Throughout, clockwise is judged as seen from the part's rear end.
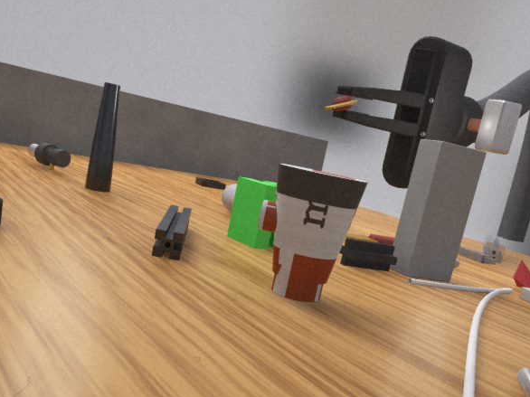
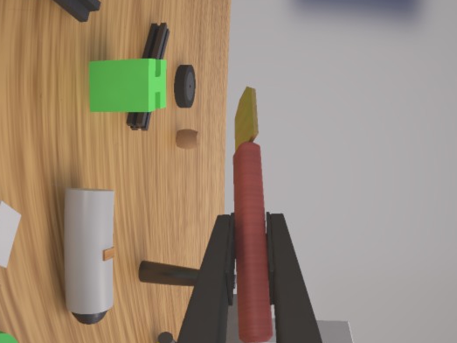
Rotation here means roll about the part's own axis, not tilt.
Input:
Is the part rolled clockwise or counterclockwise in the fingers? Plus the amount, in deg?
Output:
Clockwise, 22 degrees
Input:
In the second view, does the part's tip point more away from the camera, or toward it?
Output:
Away
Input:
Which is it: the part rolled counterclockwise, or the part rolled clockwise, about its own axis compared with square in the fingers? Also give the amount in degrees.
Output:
Clockwise, 22 degrees
